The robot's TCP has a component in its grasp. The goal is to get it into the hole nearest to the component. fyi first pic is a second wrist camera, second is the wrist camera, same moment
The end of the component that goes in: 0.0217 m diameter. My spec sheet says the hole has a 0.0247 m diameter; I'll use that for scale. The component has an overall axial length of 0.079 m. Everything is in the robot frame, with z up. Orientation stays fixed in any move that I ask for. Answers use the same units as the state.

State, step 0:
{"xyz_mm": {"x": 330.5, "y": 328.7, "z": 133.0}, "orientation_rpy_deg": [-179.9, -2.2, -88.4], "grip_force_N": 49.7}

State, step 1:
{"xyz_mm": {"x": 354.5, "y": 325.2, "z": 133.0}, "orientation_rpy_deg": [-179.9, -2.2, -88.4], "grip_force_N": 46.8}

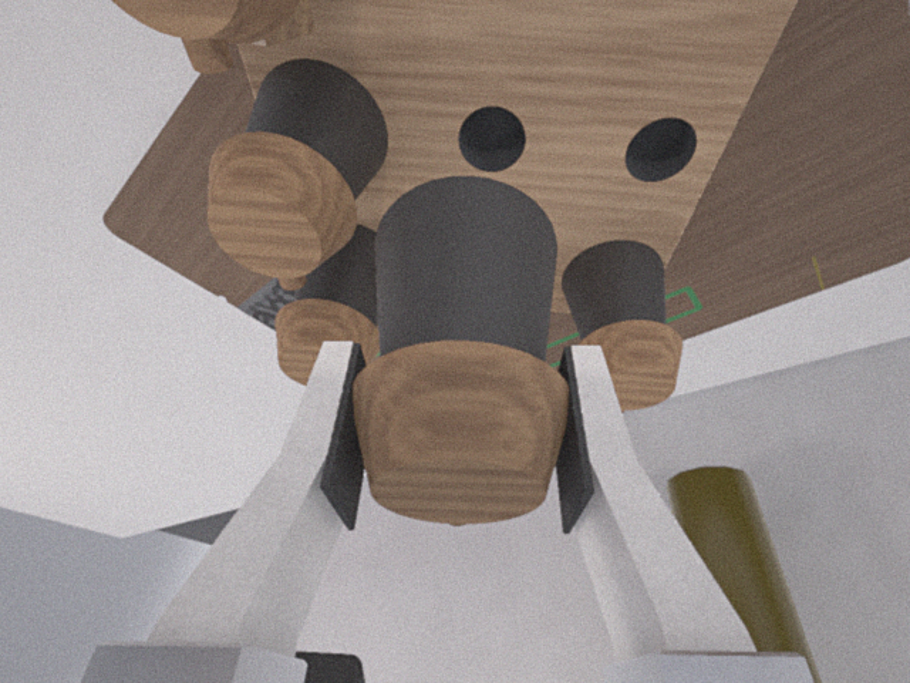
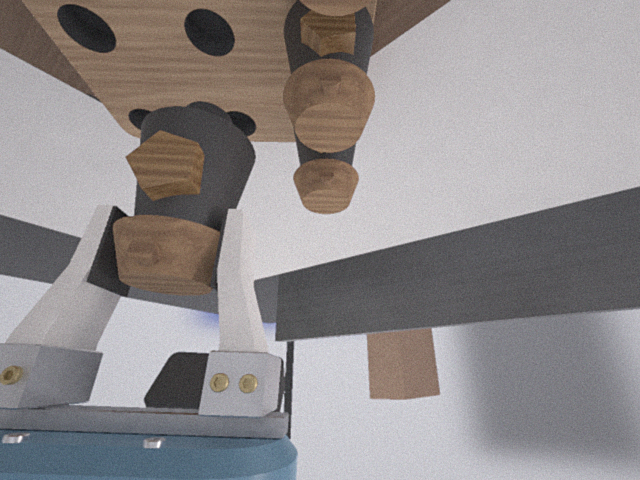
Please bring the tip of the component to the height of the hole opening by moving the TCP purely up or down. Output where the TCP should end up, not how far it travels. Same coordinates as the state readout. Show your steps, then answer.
Now at {"x": 354.5, "y": 325.2, "z": 133.0}
Move by {"x": 0.0, "y": 0.0, "z": -53.3}
x: 354.5 + 0.0 = 354.5
y: 325.2 + 0.0 = 325.2
z: 133.0 - 53.3 = 79.7
Answer: {"x": 354.5, "y": 325.2, "z": 79.7}

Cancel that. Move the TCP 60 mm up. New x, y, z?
{"x": 354.5, "y": 325.2, "z": 193.0}

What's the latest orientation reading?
[-179.9, -2.2, -88.4]

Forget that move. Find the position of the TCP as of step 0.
{"x": 330.5, "y": 328.7, "z": 133.0}
